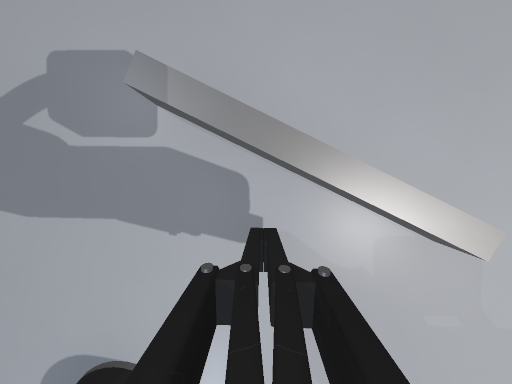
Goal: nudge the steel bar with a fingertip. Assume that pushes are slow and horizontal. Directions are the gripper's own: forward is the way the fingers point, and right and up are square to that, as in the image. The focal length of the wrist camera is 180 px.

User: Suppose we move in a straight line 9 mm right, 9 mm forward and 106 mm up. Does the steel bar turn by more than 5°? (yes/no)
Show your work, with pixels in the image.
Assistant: The push goes from [263, 241] to [280, 76].
In the image, it goes mostly up.
The center of mass is at [308, 160].
The push's line passes left of the center of mass.
Pushing up, left of the center of mass, turns it clockwise.
Answer: yes

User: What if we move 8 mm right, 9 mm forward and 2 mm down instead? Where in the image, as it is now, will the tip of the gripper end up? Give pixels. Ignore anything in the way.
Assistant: [273, 238]

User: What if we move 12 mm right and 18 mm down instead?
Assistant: [280, 266]

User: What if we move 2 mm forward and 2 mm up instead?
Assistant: [263, 237]
